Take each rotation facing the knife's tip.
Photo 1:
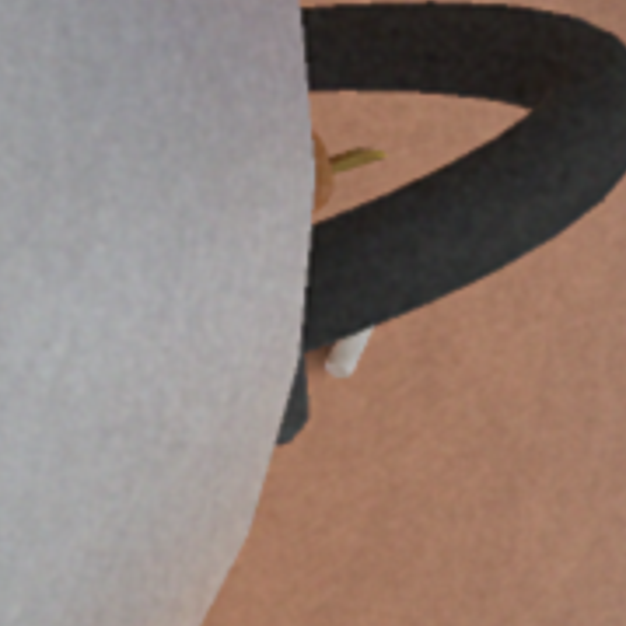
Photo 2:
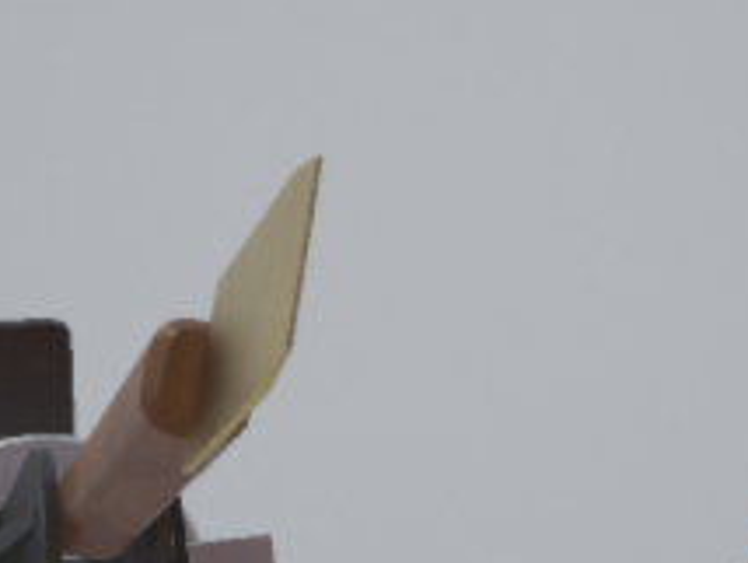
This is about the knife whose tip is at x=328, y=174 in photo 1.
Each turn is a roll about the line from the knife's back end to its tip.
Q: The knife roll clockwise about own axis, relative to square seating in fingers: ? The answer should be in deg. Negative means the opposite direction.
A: +17.2
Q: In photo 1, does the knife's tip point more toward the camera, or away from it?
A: away
